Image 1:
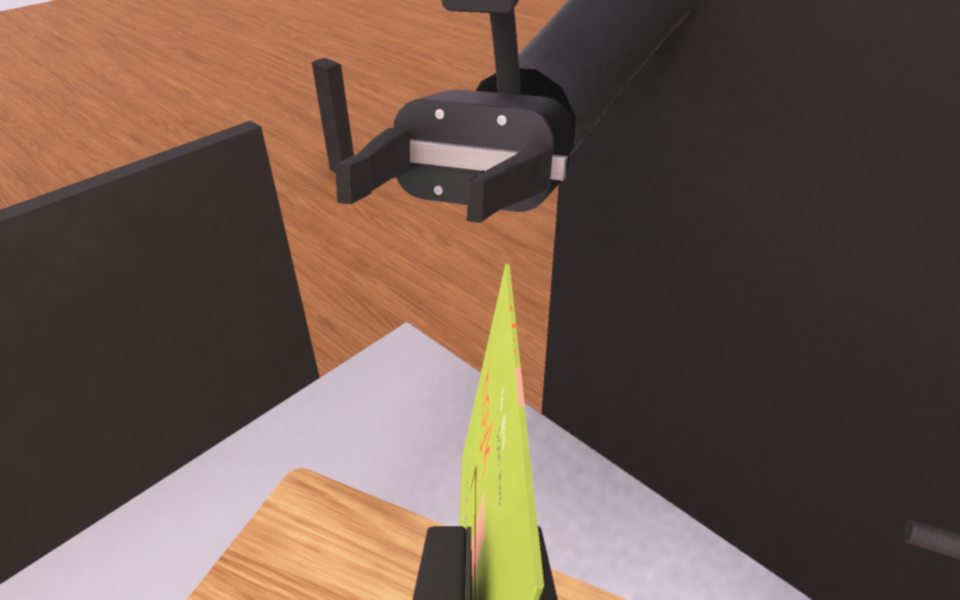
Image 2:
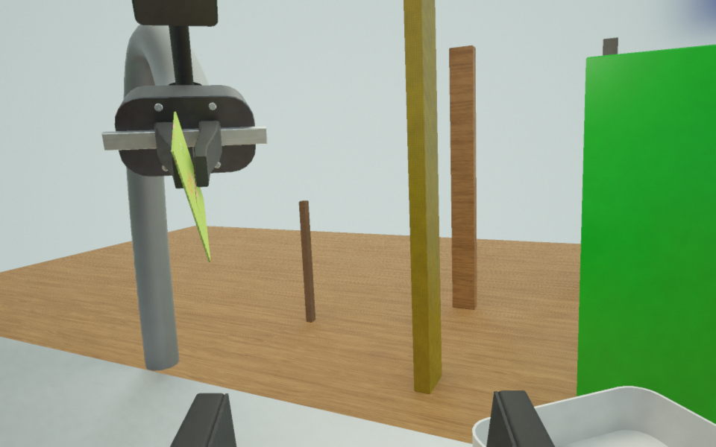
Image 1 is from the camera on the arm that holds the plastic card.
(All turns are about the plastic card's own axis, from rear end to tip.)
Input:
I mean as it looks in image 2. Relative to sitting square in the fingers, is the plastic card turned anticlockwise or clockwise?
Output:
Anticlockwise
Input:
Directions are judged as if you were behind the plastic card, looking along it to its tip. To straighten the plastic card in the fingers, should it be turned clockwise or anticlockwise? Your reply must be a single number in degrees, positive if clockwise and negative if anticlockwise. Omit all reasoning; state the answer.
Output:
-11.4
